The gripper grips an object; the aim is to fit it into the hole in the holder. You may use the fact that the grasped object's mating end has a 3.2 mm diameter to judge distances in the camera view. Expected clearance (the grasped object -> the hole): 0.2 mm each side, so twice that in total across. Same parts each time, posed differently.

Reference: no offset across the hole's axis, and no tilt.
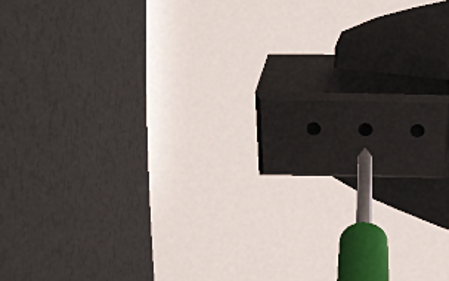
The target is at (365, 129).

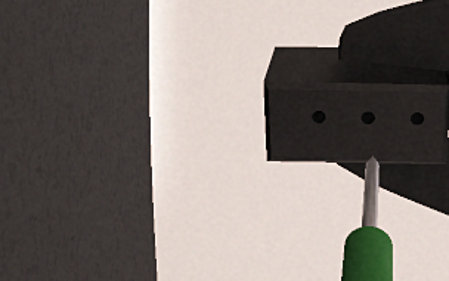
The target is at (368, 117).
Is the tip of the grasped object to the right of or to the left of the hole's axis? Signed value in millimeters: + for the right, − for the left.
1
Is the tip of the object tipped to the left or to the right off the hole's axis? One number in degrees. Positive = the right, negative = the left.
1
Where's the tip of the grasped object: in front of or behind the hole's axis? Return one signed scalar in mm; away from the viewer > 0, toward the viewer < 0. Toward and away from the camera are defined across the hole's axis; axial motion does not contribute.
0
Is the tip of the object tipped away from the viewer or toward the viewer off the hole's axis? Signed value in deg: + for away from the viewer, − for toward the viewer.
2
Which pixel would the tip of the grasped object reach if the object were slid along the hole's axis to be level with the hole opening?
(372, 118)

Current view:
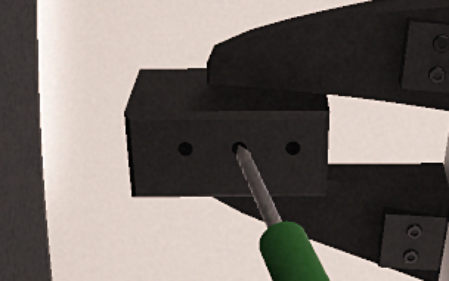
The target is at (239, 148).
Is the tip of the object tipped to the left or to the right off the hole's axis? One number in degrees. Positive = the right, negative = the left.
-13
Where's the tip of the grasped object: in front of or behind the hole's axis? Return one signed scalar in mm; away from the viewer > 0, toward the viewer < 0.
-3
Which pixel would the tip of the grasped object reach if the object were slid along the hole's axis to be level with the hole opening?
(239, 137)

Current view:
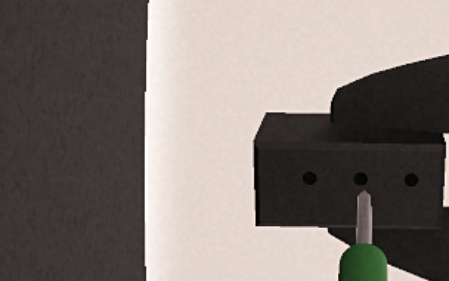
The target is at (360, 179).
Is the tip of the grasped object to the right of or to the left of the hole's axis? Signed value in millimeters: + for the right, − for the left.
1
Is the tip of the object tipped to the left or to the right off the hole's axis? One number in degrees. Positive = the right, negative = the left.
0
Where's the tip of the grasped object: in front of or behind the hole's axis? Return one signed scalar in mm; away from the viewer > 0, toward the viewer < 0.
0
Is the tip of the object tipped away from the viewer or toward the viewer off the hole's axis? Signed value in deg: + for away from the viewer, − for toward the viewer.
0
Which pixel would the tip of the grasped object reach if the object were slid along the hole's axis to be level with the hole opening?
(364, 177)

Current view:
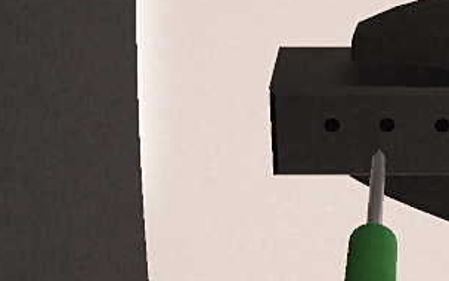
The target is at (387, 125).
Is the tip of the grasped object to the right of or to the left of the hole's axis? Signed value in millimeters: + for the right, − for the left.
-2
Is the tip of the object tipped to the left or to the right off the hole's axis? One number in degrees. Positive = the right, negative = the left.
3
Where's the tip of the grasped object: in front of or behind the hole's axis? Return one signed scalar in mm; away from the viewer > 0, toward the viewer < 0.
6
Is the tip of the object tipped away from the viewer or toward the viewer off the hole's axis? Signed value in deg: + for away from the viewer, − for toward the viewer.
1
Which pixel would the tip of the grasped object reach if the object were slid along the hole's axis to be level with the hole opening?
(379, 150)

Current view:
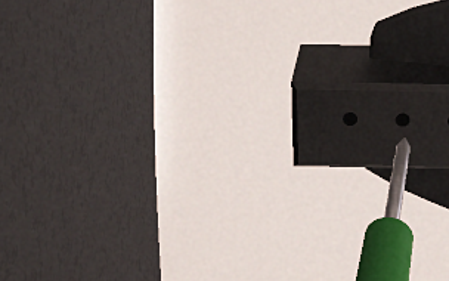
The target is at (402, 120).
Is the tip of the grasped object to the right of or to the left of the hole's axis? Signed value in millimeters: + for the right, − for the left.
0
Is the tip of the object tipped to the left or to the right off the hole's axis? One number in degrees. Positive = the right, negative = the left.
6
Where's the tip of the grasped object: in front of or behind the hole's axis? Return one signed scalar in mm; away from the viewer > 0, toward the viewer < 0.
0
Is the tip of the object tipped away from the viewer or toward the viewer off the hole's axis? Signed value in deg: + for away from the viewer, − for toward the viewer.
-2
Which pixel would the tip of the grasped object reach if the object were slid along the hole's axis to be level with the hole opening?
(403, 119)

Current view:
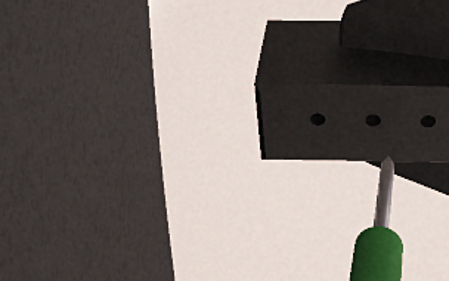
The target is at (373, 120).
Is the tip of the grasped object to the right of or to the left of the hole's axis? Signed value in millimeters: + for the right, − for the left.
4
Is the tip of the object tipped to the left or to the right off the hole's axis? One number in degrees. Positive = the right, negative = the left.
3
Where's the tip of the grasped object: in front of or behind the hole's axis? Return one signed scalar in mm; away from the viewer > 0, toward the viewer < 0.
9
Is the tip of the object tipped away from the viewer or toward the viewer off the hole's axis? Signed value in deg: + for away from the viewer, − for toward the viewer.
16
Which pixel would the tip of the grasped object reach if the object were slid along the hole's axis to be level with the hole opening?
(388, 148)
